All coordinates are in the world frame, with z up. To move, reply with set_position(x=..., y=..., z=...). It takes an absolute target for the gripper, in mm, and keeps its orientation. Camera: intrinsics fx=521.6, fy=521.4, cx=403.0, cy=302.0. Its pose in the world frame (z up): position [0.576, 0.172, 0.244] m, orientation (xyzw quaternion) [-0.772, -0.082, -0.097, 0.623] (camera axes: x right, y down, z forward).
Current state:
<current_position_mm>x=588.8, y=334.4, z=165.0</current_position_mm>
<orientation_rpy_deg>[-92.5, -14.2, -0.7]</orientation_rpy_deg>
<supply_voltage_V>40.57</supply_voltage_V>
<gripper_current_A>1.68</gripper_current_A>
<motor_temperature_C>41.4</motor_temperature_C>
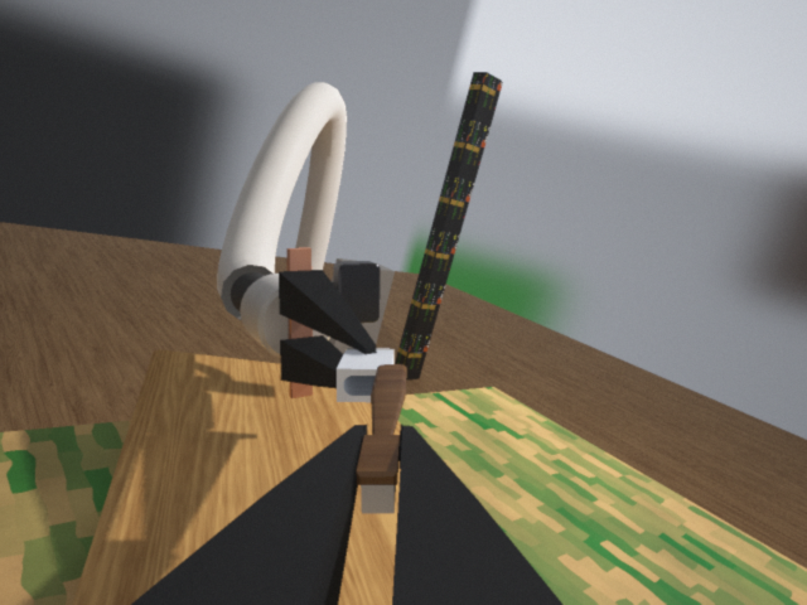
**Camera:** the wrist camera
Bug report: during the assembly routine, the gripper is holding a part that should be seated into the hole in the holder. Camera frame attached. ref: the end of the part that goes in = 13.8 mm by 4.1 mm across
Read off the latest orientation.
[-92.5, -14.2, -0.7]
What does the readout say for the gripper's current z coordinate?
165.0
